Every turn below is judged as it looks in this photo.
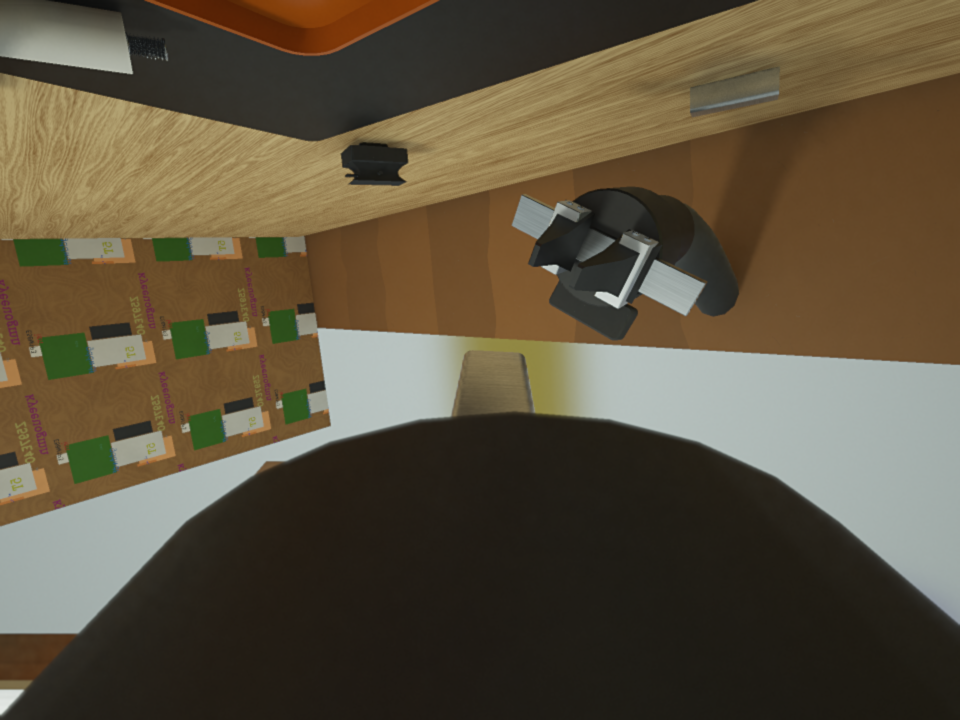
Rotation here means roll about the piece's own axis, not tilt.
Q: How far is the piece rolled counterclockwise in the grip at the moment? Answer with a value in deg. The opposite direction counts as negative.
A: -2
